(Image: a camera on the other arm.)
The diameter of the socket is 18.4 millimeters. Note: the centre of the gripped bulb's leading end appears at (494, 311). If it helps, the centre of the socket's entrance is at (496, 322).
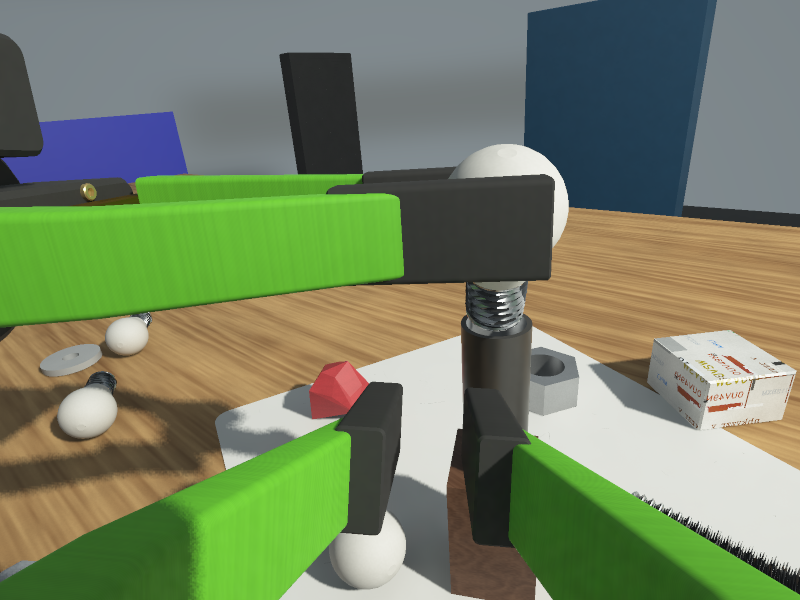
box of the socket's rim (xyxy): [466, 309, 526, 336]
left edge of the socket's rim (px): (466, 321)
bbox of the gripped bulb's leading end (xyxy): [467, 292, 520, 331]
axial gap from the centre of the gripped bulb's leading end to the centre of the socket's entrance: 6.3 mm
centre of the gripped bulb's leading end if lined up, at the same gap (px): (496, 303)
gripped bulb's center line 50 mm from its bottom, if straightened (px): (495, 130)
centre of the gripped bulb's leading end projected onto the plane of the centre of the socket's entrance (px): (493, 330)
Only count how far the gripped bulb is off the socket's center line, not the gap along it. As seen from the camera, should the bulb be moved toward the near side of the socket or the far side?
far
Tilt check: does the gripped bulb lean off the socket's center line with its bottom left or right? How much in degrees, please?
left, 3.0°
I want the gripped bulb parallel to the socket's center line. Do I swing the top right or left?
left
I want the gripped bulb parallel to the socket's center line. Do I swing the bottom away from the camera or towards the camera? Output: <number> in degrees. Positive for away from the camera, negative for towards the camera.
-21.9
